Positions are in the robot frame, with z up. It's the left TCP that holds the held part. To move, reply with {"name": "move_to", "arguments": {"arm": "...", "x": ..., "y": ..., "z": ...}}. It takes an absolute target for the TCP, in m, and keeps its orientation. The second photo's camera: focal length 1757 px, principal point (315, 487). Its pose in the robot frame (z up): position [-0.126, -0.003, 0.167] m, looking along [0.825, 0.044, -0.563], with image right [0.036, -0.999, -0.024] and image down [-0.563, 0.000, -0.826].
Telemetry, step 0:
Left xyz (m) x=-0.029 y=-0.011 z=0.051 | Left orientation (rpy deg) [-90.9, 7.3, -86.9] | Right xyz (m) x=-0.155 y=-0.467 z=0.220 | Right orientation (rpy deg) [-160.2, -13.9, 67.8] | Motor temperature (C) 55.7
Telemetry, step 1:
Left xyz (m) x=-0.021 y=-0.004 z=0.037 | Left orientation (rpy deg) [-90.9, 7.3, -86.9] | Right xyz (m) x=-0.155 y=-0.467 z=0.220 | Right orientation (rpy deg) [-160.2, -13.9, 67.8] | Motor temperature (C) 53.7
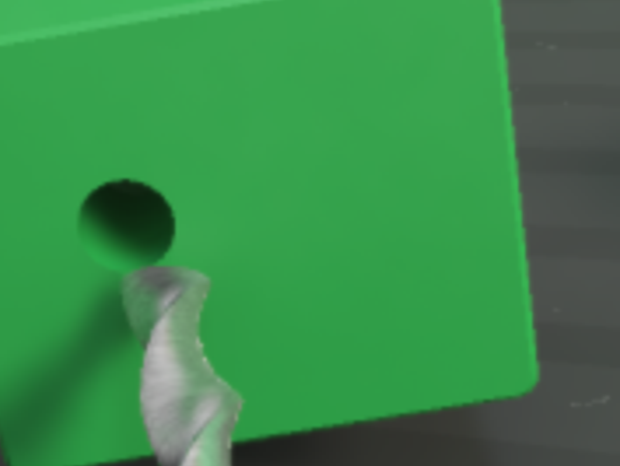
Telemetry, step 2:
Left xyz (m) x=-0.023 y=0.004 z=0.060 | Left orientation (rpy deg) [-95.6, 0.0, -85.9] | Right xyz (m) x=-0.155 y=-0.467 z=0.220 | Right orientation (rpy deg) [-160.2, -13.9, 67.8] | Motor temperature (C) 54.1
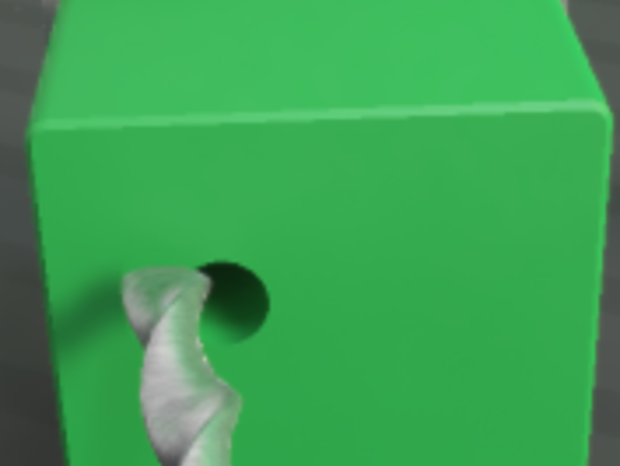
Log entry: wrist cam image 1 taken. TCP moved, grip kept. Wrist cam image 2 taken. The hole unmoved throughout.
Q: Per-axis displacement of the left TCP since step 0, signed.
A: x=0.006 y=0.015 z=0.009
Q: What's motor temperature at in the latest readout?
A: 54.1 C
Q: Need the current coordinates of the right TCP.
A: x=-0.155 y=-0.467 z=0.220
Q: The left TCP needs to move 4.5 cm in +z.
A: {"name": "move_to", "arguments": {"arm": "left", "x": -0.023, "y": 0.004, "z": 0.105}}
